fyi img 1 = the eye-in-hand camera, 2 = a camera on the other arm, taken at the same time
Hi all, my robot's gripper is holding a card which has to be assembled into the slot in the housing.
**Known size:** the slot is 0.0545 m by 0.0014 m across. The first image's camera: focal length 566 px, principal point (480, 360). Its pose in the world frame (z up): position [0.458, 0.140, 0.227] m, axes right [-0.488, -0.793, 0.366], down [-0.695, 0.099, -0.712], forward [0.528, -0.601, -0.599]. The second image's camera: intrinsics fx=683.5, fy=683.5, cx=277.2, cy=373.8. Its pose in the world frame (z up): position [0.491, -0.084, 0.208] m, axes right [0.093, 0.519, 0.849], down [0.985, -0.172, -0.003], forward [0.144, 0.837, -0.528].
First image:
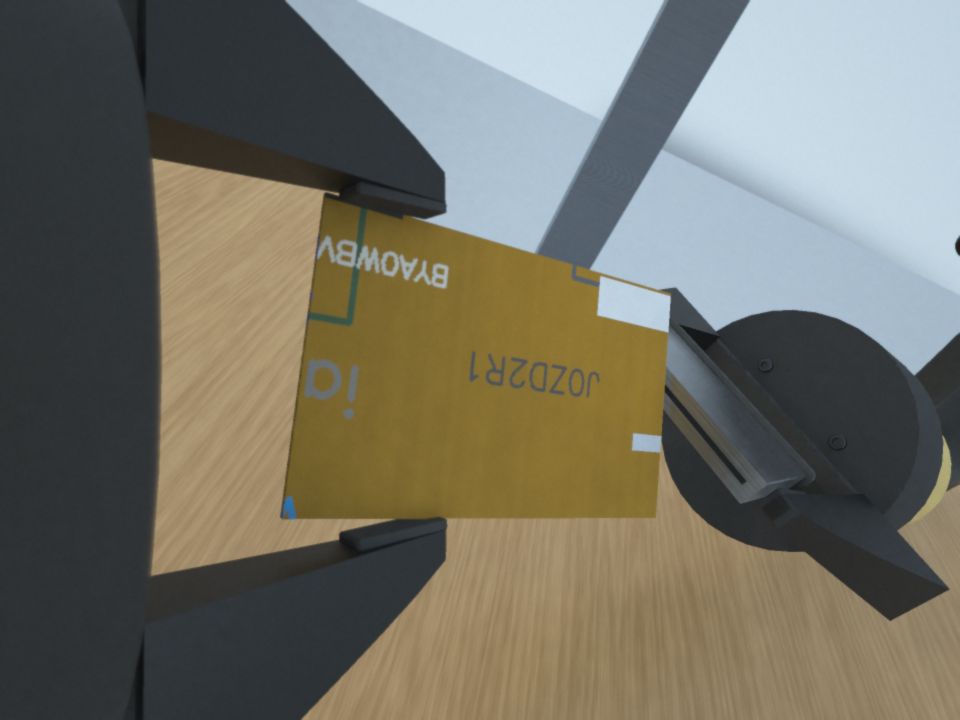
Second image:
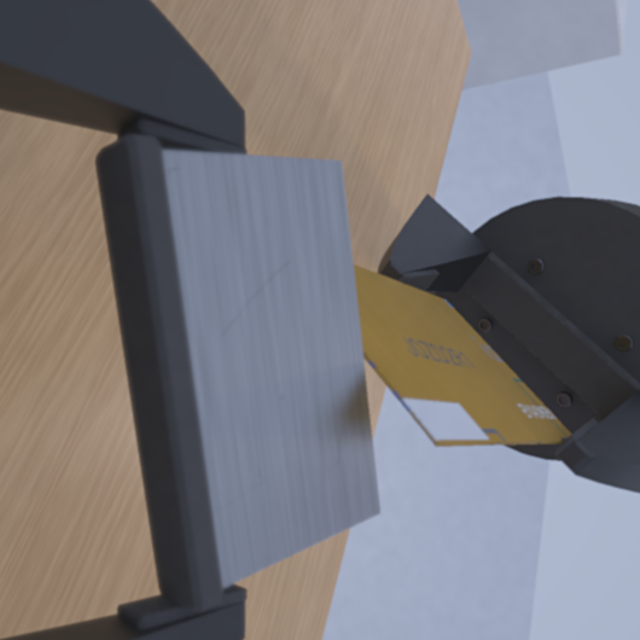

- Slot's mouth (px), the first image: (666, 389)
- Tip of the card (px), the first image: (662, 403)
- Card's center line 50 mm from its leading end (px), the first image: (488, 377)
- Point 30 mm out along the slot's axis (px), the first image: (605, 380)
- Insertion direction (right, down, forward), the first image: [0.66, 0.10, 0.74]
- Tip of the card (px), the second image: (342, 327)
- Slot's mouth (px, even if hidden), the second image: (345, 343)
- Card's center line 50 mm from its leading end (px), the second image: (454, 354)
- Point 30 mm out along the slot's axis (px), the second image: (444, 322)
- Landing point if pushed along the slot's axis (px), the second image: (334, 328)
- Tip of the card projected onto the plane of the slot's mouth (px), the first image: (666, 403)
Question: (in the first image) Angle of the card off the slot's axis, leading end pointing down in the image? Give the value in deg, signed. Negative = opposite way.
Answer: 1
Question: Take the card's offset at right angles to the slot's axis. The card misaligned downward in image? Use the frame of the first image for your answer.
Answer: Yes
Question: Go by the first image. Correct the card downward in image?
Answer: No
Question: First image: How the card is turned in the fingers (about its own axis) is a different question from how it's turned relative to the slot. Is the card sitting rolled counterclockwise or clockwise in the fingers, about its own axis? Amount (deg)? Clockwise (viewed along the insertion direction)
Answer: Counterclockwise, 2°
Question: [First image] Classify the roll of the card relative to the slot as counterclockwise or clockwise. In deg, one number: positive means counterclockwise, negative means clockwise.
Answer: -43
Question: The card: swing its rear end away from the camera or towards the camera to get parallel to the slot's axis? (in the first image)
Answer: Towards
